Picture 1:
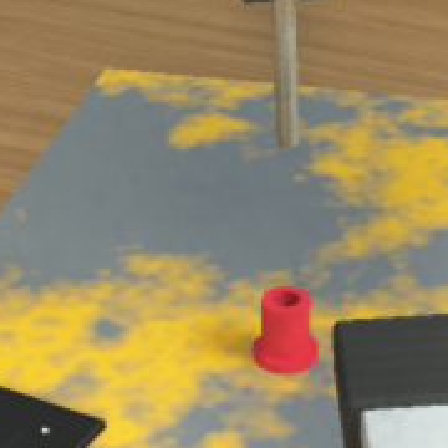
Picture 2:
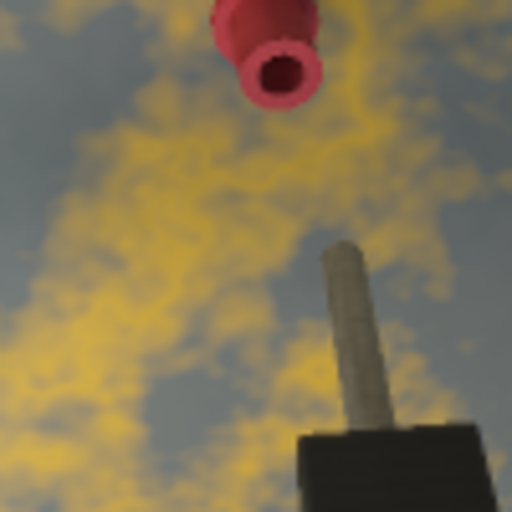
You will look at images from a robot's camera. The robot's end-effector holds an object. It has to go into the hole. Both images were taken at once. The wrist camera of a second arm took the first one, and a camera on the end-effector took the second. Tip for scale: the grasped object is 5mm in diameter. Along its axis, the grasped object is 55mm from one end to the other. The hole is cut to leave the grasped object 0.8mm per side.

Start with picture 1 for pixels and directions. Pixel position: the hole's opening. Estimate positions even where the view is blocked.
(286, 299)
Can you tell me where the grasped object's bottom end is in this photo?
(287, 142)
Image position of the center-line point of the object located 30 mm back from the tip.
(283, 19)
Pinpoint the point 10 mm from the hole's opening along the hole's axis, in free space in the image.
(286, 262)
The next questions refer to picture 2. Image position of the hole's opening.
(281, 75)
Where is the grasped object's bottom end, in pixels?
(342, 259)
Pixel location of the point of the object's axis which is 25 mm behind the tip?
(367, 405)
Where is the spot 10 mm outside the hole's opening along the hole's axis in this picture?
(293, 115)
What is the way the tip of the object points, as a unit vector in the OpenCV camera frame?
[-0.08, -0.43, 0.90]
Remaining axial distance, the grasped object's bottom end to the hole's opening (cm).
4.0 cm
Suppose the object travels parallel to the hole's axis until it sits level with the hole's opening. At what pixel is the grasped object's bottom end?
(285, 75)
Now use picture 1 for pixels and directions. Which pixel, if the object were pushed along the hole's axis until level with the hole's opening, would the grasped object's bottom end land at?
(285, 297)
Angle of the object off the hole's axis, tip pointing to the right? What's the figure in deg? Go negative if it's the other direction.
+2
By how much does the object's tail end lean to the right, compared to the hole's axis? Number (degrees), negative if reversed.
-2
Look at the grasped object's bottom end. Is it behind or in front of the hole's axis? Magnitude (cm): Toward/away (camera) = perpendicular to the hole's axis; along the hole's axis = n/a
0.0 cm
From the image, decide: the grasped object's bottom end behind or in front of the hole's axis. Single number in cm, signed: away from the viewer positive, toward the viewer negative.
0.0
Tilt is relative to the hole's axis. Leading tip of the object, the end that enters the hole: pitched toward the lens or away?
Away
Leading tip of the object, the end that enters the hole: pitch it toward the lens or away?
Toward the lens
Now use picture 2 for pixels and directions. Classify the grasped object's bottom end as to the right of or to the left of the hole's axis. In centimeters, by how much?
0.0 cm
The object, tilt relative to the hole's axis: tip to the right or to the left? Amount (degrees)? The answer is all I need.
right, 5 degrees
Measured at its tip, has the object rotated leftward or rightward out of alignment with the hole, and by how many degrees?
Rightward, 5°
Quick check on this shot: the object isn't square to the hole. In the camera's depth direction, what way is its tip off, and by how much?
Away from the camera, 4°
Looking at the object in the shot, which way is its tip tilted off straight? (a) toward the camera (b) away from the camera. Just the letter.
b
